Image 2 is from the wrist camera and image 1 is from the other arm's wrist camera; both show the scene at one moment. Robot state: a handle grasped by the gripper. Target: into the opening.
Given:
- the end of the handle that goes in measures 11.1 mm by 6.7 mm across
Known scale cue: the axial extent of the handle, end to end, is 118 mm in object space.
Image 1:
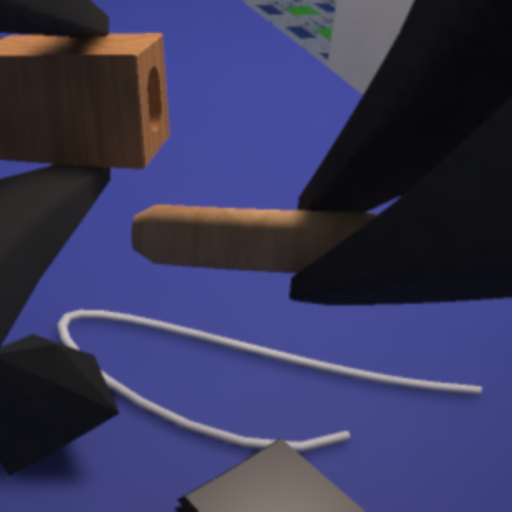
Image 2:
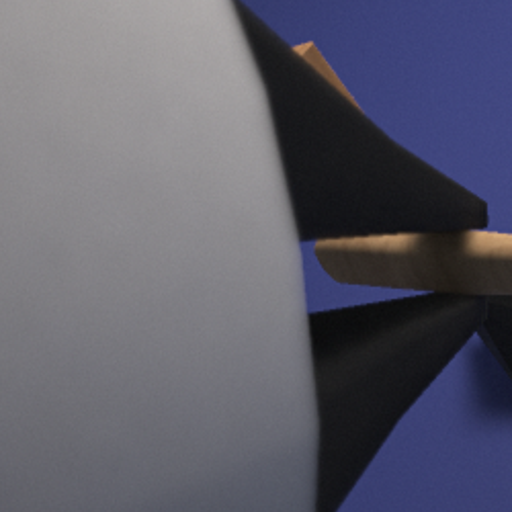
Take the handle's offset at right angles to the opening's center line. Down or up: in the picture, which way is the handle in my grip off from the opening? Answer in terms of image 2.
down

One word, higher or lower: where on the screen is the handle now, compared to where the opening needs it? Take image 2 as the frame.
lower

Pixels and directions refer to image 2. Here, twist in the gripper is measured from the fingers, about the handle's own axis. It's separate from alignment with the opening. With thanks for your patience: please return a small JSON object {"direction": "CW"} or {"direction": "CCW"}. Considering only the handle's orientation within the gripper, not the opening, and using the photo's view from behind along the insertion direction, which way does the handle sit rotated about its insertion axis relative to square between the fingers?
{"direction": "CCW"}

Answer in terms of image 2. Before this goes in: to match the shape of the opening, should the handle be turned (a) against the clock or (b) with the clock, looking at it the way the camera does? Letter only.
a

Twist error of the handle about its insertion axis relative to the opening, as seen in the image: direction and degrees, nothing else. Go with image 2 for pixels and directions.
clockwise 13°
